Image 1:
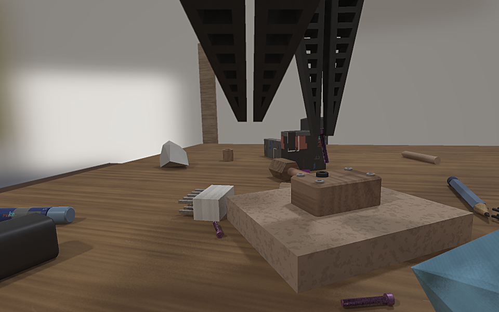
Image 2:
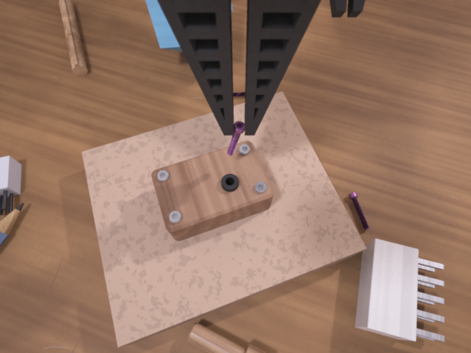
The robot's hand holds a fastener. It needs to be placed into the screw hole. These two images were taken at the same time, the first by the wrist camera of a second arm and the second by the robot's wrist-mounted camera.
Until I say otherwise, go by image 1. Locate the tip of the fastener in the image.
(326,162)
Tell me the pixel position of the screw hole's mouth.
(322,172)
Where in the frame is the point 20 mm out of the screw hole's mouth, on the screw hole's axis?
(322,142)
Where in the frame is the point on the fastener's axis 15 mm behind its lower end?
(322,139)
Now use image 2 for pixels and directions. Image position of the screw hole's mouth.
(229,181)
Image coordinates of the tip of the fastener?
(230,152)
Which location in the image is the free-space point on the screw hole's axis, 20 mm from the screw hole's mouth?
(228,161)
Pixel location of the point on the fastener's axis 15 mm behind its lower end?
(236,134)
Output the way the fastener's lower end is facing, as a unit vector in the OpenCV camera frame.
[-0.20, 0.43, 0.88]
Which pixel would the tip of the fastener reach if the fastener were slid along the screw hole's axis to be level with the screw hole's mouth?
(230,161)
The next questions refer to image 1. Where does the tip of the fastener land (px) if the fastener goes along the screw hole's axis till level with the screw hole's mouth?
(326,175)
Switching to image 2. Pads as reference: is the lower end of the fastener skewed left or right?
Left
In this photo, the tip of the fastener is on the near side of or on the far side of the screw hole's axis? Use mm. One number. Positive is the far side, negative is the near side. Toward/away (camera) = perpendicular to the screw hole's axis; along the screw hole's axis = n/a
10.2
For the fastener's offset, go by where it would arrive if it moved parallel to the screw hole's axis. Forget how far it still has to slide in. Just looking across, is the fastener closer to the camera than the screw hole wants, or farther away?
farther away
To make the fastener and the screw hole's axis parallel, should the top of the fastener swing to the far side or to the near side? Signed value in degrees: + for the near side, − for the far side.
0
